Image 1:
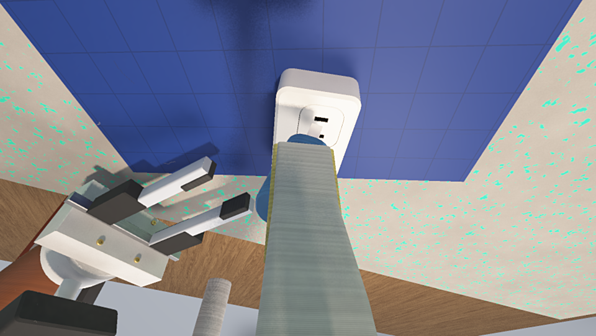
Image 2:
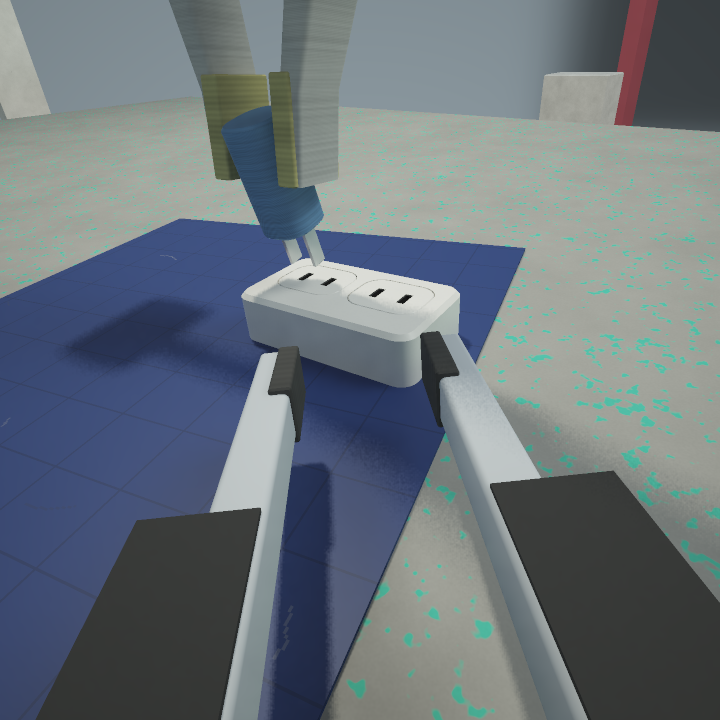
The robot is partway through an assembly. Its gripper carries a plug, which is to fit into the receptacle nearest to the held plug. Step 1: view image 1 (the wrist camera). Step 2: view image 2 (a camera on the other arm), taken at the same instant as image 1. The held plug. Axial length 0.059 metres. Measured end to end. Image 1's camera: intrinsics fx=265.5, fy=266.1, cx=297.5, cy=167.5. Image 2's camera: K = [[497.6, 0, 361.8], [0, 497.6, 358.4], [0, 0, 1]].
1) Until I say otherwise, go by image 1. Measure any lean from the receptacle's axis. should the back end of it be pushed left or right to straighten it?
right
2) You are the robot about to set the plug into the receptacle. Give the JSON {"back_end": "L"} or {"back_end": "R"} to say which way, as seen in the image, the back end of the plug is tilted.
{"back_end": "L"}
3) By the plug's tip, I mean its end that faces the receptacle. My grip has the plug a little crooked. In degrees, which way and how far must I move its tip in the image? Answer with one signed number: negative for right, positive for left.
12°
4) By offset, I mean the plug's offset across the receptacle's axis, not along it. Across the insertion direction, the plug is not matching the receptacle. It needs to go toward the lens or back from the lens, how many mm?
Back from the lens, 2.1 mm.
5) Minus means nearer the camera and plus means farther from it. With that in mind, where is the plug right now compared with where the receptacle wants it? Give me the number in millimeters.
-2.1 mm
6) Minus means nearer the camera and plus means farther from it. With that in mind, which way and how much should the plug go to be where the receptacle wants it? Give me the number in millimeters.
+2.1 mm
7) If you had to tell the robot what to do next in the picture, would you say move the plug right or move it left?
I'd say move it right.
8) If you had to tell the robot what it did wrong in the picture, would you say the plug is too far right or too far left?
I'd say it's too far left.
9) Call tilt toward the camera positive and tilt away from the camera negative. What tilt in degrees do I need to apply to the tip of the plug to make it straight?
+6°
